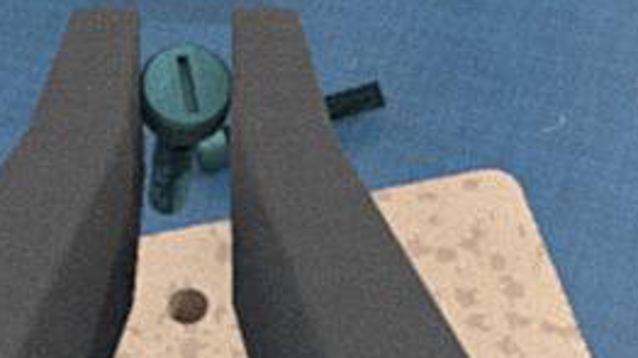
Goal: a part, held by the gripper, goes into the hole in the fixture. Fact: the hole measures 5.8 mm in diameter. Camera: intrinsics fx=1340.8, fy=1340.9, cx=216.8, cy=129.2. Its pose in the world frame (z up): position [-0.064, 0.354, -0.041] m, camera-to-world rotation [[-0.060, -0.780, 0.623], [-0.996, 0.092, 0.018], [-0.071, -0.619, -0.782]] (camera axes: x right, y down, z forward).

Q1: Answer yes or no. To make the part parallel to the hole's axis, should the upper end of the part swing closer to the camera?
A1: no
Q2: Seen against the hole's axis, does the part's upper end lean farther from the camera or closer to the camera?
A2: closer
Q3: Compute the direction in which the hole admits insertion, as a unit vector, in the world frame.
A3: [0.00, 0.00, -1.00]
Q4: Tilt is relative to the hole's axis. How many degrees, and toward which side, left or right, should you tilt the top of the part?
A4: 7 degrees, left
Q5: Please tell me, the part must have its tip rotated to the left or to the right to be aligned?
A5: To the right.
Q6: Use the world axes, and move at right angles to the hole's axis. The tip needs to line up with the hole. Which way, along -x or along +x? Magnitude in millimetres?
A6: -x, 0.6 mm
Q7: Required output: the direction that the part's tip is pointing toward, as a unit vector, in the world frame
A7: [0.27, 0.15, -0.95]
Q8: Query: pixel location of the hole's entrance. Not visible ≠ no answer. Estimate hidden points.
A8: [187, 306]
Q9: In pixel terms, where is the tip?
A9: [167, 198]
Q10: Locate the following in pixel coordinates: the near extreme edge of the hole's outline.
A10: [191, 324]
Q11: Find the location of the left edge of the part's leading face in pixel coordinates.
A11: [147, 200]
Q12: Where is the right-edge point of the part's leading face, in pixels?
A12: [186, 195]
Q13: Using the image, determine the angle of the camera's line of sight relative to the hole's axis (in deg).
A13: 31 degrees
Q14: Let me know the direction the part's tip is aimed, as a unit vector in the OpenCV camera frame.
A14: [-0.09, 0.39, 0.91]
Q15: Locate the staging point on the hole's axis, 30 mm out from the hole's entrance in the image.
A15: [165, 175]
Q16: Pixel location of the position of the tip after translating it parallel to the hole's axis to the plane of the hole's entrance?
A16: [185, 302]
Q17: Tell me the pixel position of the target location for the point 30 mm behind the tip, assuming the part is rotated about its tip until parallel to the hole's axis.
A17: [138, 31]
